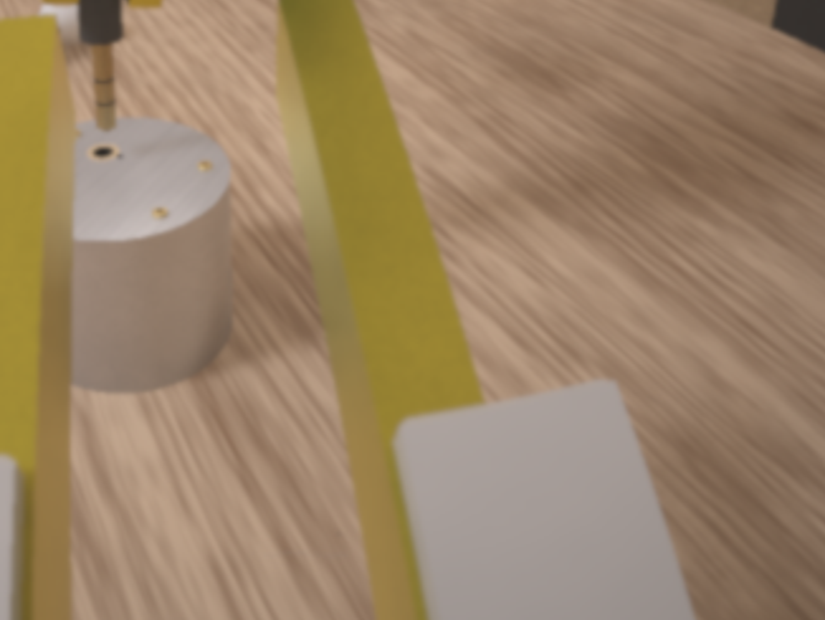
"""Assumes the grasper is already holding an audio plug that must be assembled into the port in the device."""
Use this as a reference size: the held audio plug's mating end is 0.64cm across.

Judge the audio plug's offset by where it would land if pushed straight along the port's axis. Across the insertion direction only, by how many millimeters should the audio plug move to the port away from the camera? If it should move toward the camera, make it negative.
+4.0 mm

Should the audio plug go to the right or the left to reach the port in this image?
The left

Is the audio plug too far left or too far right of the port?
right

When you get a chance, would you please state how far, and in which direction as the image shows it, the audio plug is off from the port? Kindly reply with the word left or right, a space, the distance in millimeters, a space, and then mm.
right 1.8 mm
